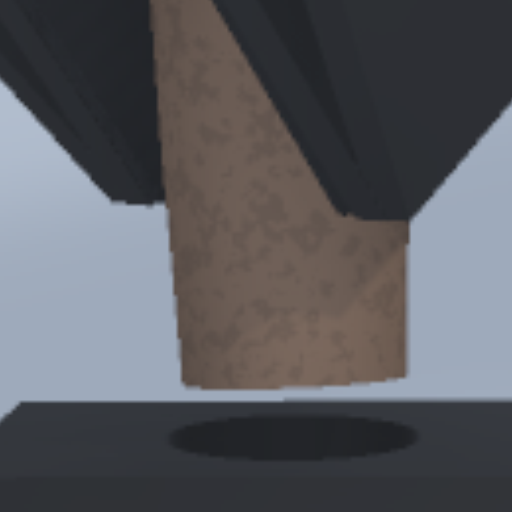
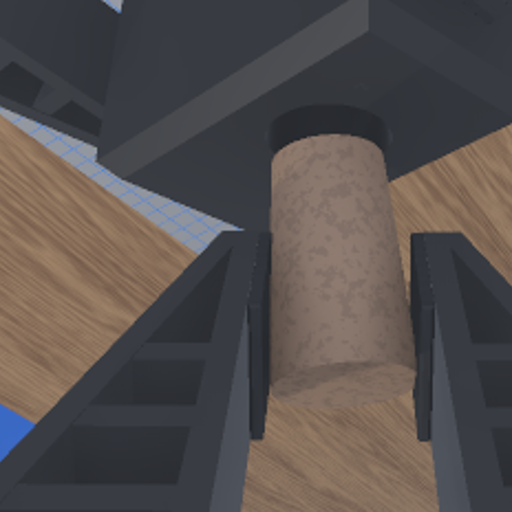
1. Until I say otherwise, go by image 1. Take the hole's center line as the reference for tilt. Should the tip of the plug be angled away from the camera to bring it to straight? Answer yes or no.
yes
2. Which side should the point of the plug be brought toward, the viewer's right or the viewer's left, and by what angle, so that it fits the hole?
The viewer's left, 2°
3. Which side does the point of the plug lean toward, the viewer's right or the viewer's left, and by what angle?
The viewer's right, 2°
